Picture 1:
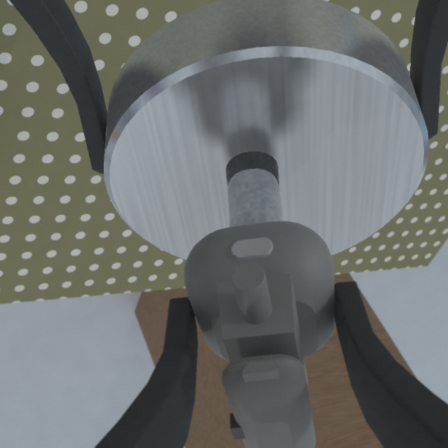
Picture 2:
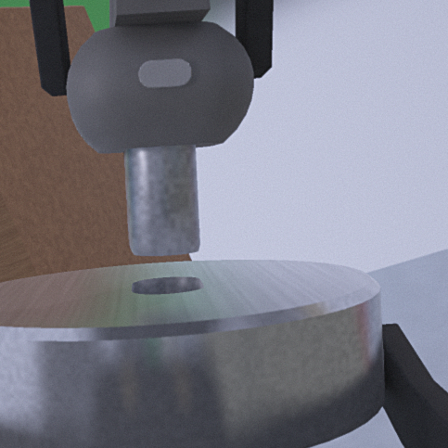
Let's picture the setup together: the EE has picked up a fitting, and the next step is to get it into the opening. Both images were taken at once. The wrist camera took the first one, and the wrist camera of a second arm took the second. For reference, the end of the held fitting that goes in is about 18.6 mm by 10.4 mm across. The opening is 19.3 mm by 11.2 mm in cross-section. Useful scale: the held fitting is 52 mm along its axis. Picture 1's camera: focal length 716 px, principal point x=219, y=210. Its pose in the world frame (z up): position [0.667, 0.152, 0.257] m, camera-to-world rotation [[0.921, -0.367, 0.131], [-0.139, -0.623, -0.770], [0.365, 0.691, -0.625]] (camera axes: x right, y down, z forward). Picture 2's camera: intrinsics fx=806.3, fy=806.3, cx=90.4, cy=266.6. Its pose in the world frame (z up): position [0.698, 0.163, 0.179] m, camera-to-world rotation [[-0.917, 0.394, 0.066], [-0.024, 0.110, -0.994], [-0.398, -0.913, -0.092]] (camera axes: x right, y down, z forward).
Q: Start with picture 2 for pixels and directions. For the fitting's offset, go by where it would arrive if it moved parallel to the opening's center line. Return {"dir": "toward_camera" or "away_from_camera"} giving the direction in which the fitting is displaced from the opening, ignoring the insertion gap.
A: {"dir": "toward_camera"}
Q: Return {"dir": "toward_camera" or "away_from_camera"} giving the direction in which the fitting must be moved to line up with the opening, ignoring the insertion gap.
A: {"dir": "away_from_camera"}
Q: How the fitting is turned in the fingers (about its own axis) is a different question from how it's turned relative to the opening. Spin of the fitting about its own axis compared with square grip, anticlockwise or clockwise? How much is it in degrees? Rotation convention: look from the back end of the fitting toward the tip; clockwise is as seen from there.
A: 3.6° anticlockwise
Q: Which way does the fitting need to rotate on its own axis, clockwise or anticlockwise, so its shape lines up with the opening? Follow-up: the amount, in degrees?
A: 3.6° clockwise
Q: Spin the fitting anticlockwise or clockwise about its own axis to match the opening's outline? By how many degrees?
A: 3.6° clockwise
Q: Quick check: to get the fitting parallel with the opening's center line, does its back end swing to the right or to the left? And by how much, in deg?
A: 1.0° left
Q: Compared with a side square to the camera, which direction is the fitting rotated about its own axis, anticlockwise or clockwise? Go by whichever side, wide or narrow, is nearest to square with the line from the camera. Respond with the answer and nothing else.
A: Anticlockwise
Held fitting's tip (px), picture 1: x=255, y=197
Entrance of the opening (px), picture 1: x=253, y=182
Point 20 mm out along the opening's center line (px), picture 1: x=260, y=258
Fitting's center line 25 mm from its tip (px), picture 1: x=263, y=299
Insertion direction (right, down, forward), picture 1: [-0.05, -0.77, 0.63]
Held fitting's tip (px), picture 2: x=163, y=250
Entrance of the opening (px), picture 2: x=166, y=284
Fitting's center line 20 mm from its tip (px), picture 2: x=156, y=120
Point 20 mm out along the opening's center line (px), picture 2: x=157, y=158
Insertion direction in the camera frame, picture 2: [0.08, 0.99, 0.11]
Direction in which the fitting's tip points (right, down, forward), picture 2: [0.06, 0.99, 0.11]
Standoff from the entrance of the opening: 6 mm
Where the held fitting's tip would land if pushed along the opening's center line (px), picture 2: x=166, y=286
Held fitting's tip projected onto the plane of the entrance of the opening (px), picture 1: x=253, y=176
